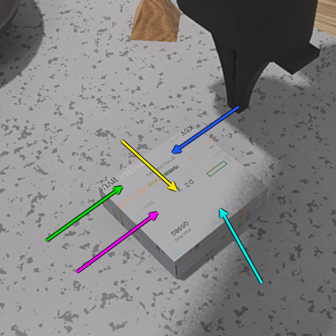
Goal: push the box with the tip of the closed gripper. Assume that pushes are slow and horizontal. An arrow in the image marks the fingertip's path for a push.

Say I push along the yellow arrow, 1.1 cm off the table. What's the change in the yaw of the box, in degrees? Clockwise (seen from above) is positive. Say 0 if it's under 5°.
0
